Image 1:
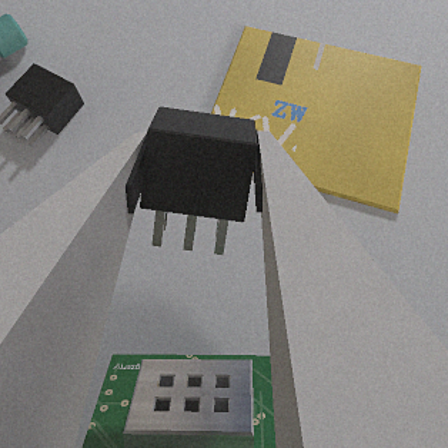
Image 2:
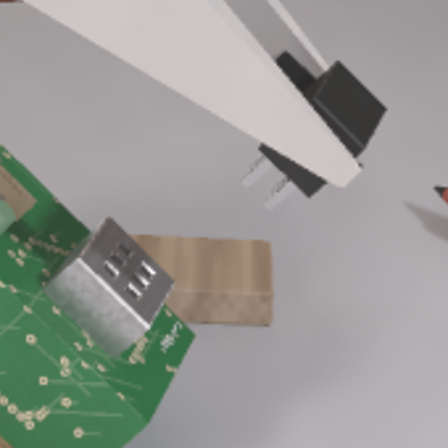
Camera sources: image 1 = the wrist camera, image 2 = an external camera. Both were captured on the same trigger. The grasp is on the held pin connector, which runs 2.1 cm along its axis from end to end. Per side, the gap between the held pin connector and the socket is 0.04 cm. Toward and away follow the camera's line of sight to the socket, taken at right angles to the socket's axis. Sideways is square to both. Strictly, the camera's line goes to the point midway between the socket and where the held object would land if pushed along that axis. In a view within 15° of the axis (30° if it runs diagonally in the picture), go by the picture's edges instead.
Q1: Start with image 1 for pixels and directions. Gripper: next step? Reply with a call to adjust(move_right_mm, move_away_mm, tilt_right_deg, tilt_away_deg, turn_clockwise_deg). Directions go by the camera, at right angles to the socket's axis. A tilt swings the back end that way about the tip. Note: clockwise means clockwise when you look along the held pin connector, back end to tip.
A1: adjust(-0.6, -4.1, -9, 2, 1)
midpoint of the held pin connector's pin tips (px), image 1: (189, 239)
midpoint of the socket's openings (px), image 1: (192, 392)
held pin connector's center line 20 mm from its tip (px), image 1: (204, 128)
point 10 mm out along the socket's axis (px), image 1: (190, 344)
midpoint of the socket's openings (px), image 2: (129, 270)
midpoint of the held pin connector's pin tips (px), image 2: (264, 181)
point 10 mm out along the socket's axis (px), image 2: (171, 231)
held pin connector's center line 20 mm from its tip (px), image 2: (348, 106)
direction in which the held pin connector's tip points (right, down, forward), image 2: [-0.70, 0.56, 0.44]
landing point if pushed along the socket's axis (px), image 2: (147, 287)
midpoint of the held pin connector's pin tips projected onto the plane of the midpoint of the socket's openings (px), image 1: (195, 373)
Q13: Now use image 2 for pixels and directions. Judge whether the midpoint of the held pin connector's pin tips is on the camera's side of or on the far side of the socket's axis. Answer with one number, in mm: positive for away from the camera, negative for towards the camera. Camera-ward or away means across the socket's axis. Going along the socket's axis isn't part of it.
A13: 0.4
